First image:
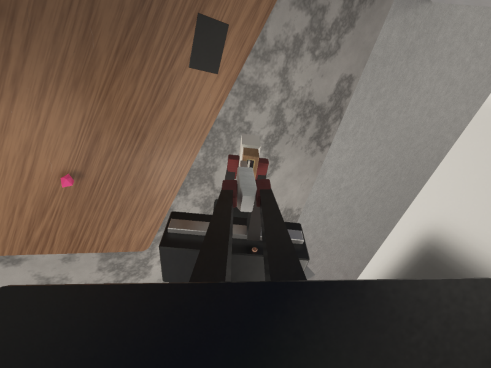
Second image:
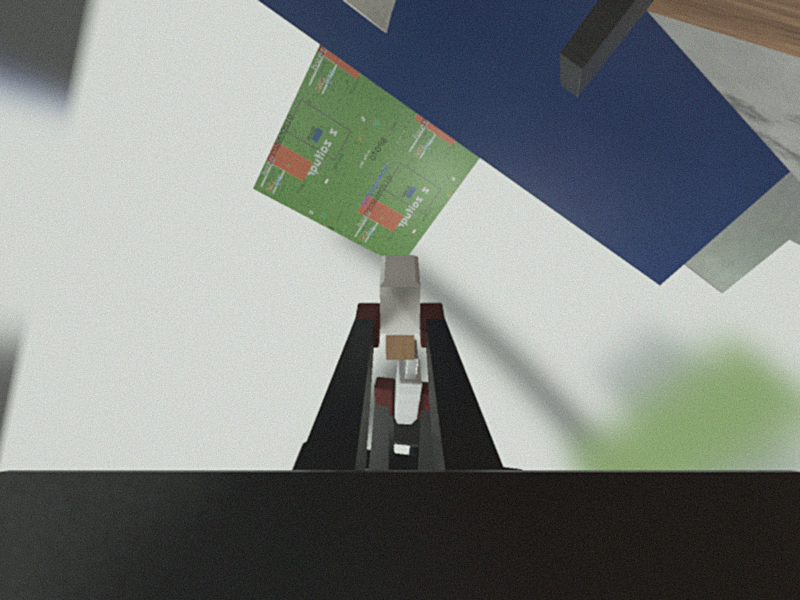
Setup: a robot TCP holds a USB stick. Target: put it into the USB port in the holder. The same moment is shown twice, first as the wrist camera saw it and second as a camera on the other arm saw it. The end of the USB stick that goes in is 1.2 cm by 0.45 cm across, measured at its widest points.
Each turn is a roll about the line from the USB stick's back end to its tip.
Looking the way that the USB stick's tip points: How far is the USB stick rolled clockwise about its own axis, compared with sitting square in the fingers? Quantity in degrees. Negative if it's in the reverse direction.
9
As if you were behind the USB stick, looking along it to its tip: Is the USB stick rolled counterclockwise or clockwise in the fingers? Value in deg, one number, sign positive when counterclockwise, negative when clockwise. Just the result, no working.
-9
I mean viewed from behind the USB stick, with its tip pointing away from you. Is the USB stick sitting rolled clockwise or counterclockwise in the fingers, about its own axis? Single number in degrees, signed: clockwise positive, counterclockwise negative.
9
